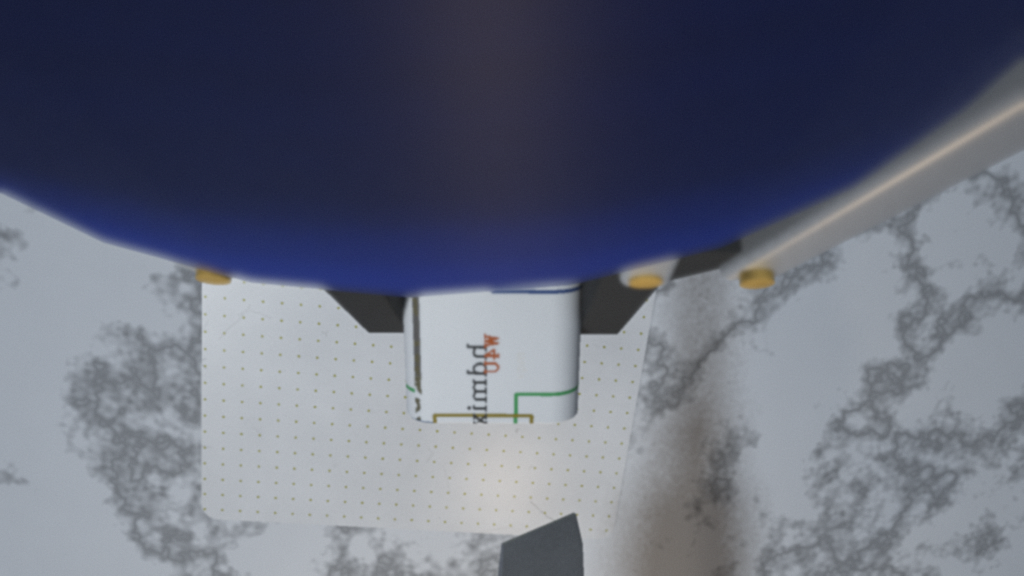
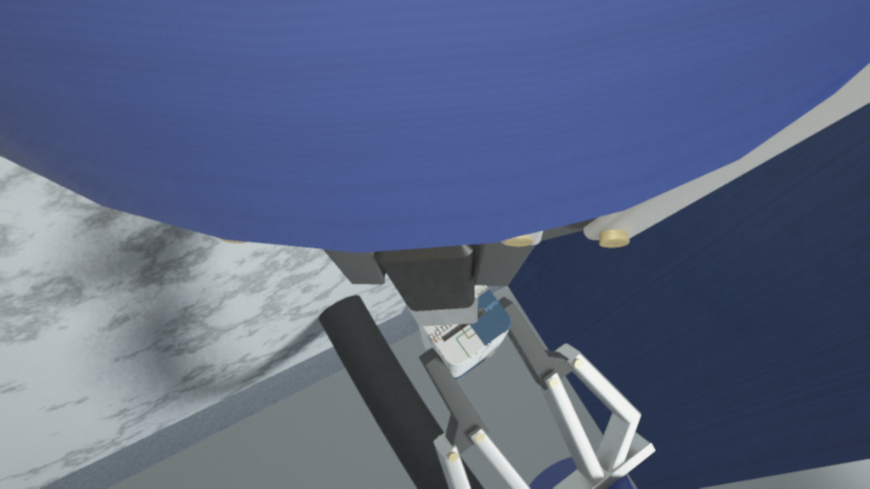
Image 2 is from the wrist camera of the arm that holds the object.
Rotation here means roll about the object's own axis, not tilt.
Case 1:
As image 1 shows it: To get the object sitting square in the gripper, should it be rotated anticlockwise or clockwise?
Anticlockwise
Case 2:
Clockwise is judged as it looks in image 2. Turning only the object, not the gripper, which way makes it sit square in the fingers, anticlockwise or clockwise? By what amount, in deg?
3.9° clockwise
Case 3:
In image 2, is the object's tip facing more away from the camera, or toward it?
Away
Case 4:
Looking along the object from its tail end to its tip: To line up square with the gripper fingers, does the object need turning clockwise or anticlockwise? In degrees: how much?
3.9° clockwise
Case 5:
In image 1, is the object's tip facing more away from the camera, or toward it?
Toward
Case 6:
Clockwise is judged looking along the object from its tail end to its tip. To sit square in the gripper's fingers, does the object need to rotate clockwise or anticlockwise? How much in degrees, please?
3.9° clockwise
